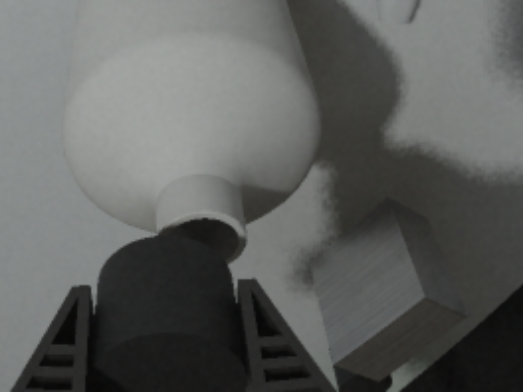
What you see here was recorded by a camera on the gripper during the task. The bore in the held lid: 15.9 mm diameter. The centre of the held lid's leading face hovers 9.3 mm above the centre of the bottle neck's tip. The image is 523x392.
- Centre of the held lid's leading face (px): [165, 286]
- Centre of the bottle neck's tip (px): [202, 243]
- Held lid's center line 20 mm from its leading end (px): [167, 375]
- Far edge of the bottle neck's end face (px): [203, 272]
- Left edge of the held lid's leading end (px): [97, 289]
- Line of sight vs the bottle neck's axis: 46.0°
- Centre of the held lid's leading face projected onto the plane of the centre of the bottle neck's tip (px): [163, 244]
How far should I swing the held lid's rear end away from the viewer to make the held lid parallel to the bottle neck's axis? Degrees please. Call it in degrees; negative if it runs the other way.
10.5
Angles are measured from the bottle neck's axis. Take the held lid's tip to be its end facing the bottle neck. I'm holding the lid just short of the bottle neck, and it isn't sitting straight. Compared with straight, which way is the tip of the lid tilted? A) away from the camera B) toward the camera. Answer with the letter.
A
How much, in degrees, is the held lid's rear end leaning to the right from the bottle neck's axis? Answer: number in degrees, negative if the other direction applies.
-0.1
